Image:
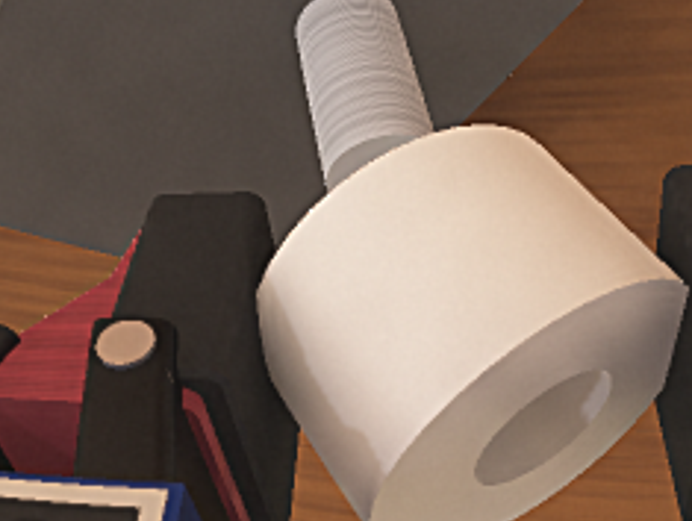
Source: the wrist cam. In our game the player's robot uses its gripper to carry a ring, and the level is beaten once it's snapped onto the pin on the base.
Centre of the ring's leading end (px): (411, 268)
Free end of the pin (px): (384, 174)
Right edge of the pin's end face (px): (442, 159)
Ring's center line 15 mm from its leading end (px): (503, 381)
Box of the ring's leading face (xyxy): [249, 123, 552, 389]
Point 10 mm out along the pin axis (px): (404, 247)
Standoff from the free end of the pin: 16.7 mm
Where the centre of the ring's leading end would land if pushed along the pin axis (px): (376, 137)
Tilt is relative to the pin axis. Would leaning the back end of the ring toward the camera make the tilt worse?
Yes
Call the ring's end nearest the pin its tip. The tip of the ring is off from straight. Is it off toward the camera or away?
away
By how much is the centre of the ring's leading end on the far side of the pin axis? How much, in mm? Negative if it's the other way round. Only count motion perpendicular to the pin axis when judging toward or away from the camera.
-6.6
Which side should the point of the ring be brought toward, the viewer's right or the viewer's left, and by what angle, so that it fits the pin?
The viewer's right, 20°
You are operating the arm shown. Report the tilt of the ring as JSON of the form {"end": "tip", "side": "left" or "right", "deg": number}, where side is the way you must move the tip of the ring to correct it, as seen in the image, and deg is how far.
{"end": "tip", "side": "right", "deg": 20}
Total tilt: 20°
